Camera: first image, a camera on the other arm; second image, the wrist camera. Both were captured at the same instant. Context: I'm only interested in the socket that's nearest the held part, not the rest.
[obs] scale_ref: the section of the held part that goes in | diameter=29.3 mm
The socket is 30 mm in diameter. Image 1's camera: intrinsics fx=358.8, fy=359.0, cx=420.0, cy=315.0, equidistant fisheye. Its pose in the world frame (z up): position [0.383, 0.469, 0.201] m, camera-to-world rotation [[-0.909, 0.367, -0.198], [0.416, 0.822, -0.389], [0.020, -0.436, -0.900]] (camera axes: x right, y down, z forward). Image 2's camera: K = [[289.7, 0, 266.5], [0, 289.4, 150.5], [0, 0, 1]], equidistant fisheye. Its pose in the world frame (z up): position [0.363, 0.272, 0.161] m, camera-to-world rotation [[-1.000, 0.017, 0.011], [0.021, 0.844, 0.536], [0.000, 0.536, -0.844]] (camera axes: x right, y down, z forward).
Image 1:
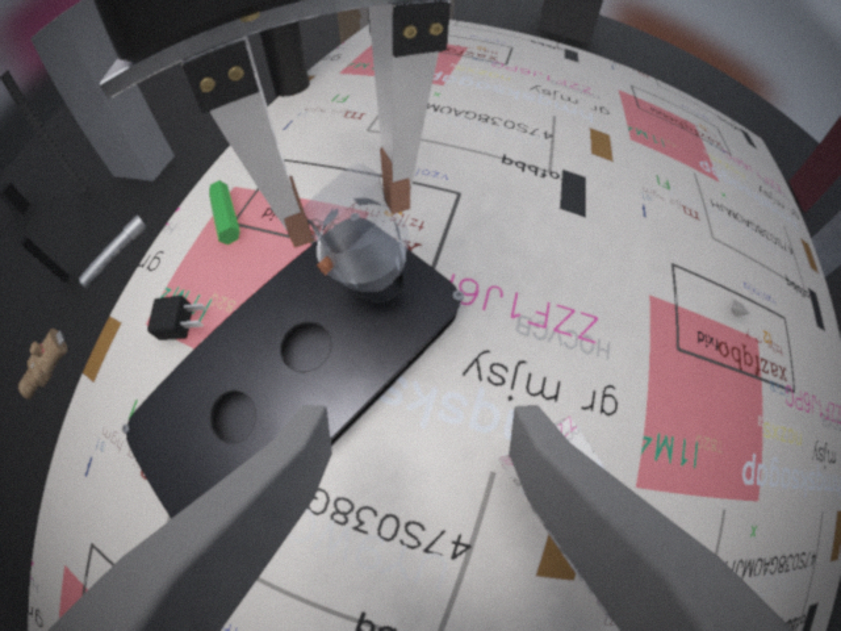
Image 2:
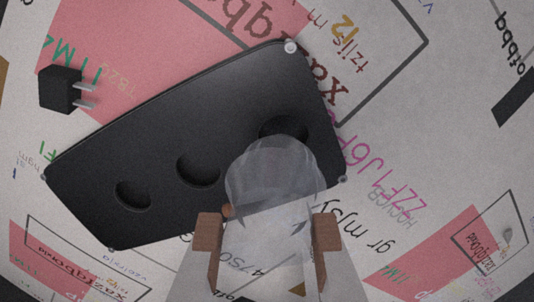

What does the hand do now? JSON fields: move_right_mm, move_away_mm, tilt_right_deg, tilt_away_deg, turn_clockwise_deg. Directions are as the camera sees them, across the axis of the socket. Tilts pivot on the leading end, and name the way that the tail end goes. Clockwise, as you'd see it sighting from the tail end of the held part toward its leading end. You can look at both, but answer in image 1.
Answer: {"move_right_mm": 1.4, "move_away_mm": 2.6, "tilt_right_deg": 8, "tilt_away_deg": 2, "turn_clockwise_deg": 0}
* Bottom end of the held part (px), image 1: (374,269)
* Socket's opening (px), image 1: (378,279)
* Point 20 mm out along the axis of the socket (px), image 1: (375,261)
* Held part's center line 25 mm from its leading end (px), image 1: (363,245)
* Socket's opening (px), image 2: (283,138)
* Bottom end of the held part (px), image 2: (281,156)
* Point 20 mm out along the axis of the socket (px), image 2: (285,157)
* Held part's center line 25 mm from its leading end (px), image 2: (276,185)
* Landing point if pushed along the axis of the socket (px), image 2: (280,141)
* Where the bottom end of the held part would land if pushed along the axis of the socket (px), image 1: (376,283)
